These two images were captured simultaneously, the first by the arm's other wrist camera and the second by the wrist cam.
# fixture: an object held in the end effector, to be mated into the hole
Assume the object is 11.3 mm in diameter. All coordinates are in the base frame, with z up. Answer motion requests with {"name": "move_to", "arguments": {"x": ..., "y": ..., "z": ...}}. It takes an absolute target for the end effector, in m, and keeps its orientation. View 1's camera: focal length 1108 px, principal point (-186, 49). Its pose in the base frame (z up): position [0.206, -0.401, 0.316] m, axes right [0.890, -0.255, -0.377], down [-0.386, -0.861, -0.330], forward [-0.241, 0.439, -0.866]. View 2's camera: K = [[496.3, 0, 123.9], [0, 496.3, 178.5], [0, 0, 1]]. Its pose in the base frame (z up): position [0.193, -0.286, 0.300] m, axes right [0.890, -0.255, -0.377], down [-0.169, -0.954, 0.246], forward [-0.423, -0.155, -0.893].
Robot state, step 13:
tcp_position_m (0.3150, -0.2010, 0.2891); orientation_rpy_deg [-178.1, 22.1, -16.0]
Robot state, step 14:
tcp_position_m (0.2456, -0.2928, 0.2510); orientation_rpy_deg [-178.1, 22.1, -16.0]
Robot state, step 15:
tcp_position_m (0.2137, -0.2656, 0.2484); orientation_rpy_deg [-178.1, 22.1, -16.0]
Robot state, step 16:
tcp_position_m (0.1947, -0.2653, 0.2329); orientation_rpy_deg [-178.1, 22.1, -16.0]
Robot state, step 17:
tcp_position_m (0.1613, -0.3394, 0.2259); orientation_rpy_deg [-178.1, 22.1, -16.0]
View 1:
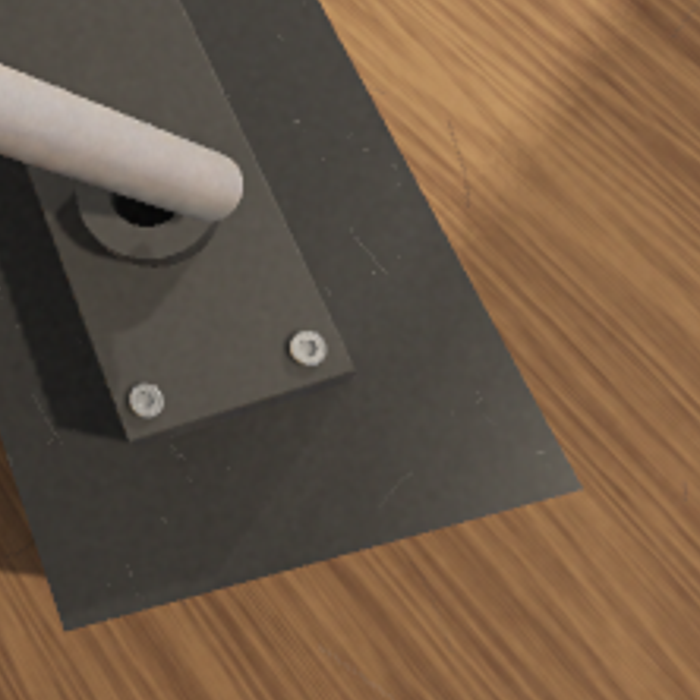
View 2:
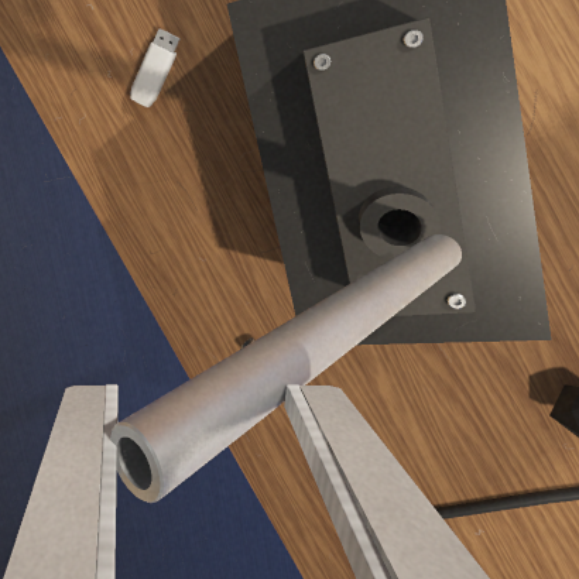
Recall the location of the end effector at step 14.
(0.2456, -0.2928, 0.2510)

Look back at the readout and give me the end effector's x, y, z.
(0.1613, -0.3394, 0.2259)

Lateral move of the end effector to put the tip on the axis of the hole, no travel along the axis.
{"name": "move_to", "arguments": {"x": 0.1516, "y": -0.3336, "z": 0.2259}}
